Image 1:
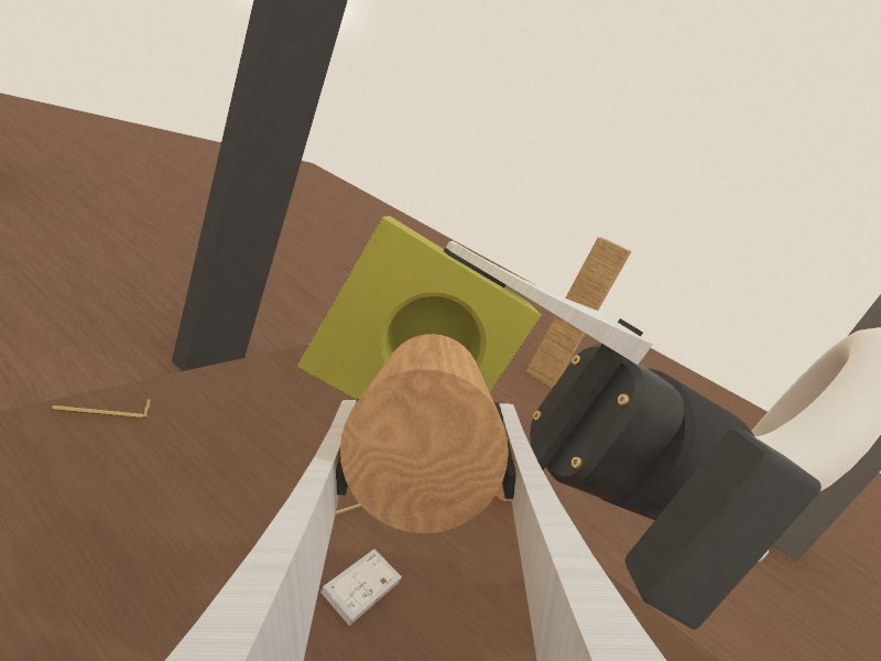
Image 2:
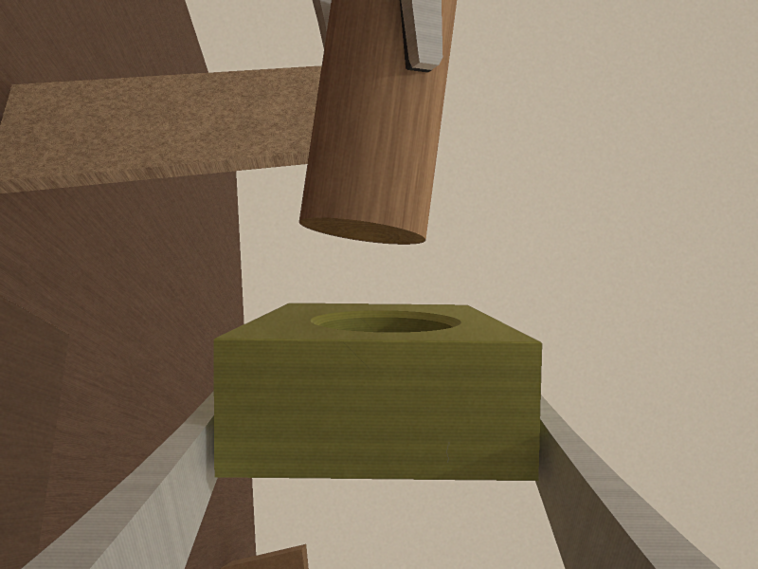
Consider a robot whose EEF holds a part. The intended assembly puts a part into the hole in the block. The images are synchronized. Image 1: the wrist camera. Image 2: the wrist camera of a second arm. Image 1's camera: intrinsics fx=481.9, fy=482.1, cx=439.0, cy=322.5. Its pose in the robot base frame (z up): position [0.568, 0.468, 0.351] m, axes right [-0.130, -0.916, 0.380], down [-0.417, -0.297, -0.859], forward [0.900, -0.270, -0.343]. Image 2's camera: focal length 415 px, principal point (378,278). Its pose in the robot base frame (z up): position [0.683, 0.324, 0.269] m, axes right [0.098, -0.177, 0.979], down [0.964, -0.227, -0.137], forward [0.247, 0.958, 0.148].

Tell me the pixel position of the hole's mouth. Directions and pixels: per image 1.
(433,344)
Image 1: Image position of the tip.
(431,382)
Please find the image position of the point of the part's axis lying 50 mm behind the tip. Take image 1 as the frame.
(426,430)
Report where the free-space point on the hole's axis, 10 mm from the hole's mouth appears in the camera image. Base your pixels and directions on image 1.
(433,352)
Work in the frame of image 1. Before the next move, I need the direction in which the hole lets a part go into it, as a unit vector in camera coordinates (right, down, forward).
[-0.01, -0.23, 0.97]
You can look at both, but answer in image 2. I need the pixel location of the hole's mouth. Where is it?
(385,319)
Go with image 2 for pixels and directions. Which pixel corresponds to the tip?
(362,232)
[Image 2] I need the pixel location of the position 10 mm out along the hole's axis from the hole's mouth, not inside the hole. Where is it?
(386,279)
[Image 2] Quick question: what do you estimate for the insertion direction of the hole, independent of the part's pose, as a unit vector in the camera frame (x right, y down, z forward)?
[-0.01, 1.00, 0.04]
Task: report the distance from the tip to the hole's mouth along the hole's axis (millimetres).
22 mm
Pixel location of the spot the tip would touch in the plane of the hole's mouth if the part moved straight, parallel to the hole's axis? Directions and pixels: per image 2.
(361,320)
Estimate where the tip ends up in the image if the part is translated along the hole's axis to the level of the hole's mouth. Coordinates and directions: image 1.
(431,361)
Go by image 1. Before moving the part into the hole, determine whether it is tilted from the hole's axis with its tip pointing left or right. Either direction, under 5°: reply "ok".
ok
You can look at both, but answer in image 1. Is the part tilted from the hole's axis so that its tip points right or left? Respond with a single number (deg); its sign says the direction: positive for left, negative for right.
-1
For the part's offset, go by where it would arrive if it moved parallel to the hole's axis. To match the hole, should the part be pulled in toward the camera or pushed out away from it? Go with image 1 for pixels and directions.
Pulled in
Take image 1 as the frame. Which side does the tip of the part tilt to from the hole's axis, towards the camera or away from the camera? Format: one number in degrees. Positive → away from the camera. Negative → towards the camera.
9
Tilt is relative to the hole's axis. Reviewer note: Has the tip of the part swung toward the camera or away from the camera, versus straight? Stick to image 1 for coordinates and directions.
The tip has swung 9° away from the camera.
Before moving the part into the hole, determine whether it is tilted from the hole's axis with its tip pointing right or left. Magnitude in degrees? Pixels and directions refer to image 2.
left, 7°
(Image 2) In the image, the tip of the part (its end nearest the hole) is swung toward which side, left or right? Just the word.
left
